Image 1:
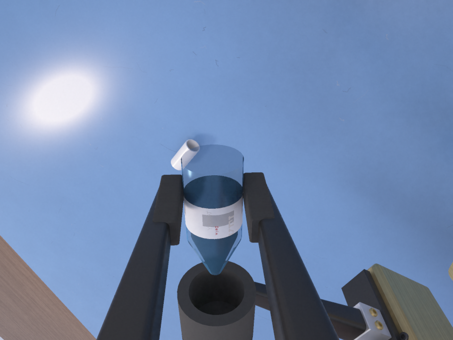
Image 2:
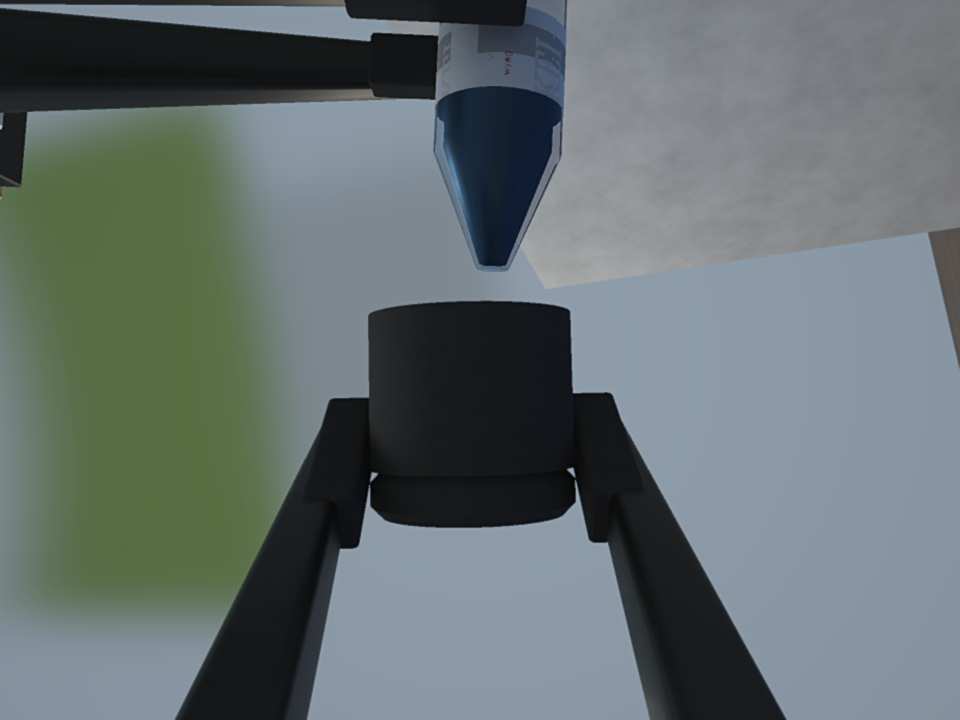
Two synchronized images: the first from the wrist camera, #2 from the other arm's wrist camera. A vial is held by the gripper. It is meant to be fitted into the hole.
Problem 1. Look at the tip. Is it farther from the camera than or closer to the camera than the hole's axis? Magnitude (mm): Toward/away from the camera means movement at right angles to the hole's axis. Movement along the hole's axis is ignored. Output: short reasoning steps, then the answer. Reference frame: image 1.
Image 1: tip at (215, 270), hole at (216, 289)
Image 2: tip at (492, 269), hole at (469, 315)
Let g be the gap along the axis, d the offset away from image 1's camera, and s the offset to the right in image 1
s ≈ -0.3 mm
In image 1 it looks 7.3 mm out along the axis: 0.61 g + 0.8 d = 7.3
In image 2 it looks 7.1 mm out along the axis: 0.99 g + 0.13 s = 7.1
Solving: g = 7.2 mm, d = 3.6 mm
Answer: farther, 3.6 mm

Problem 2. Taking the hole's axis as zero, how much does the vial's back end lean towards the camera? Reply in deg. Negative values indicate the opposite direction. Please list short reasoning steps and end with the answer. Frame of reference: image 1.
Tip at (215, 270)
30 mm back along its center line: (213, 207)
If it were straight, that would be at (213, 211)
The difference has a component of 3.7 px farther from the camera
At about 1.89 px/mm, that's 3.7 / 1.89 = 2.0 mm
Its back end leans asin(2.0 / 30) = 4° that way, so its tip points closer to the camera
Answer: -4
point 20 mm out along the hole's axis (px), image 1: (215, 254)
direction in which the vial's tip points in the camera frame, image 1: [0.00, 0.86, 0.51]
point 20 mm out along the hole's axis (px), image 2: (466, 187)
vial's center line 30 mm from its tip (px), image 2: (500, 81)
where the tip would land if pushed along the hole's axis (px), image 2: (493, 315)
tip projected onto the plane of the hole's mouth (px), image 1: (215, 282)
